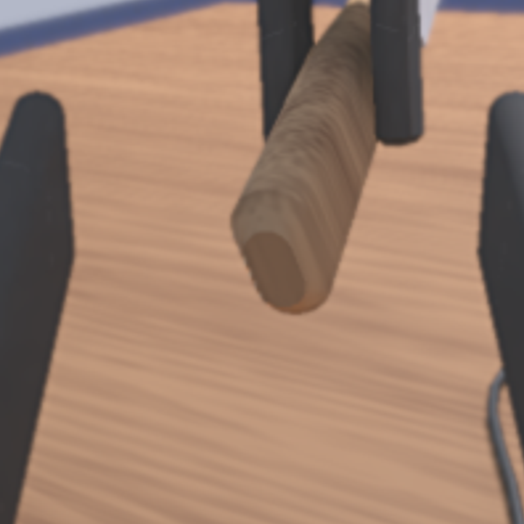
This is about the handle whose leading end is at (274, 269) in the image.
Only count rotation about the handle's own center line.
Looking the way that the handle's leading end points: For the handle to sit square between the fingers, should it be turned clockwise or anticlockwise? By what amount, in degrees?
anticlockwise, 15°
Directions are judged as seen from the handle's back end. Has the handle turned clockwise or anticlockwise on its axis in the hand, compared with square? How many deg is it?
clockwise, 15°
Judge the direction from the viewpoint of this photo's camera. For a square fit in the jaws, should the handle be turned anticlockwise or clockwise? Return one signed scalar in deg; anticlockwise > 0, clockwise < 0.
-15
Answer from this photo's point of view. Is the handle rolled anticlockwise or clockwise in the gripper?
anticlockwise
